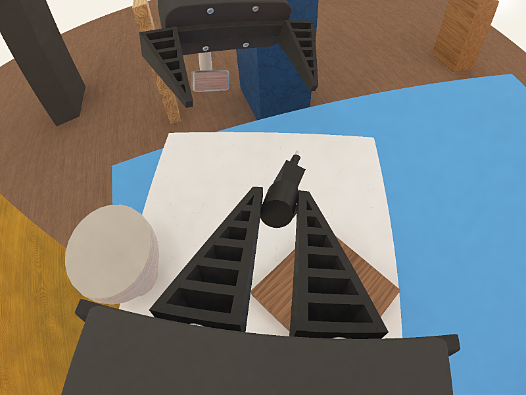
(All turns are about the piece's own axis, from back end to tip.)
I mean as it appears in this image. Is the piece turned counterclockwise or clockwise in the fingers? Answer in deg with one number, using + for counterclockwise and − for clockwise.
-20
